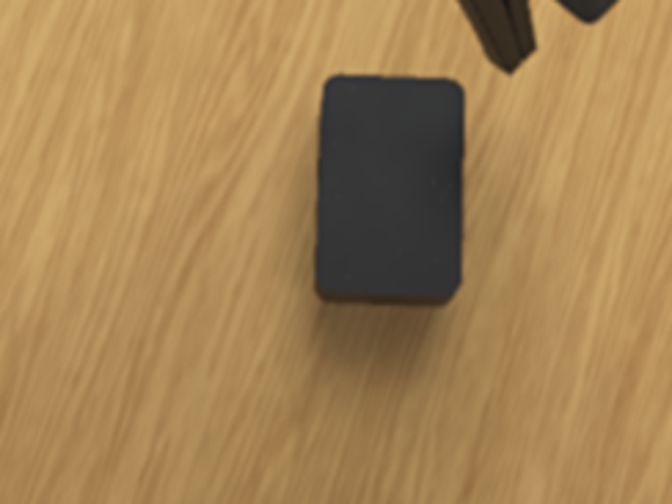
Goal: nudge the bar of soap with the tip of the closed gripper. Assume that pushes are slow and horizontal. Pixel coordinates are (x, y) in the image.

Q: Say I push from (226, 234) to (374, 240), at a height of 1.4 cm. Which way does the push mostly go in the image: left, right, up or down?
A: right

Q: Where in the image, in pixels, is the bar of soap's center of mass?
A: (389, 191)

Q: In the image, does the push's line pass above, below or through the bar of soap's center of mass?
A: Below it

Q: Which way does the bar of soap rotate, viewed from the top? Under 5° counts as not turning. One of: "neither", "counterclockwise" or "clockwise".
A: counterclockwise
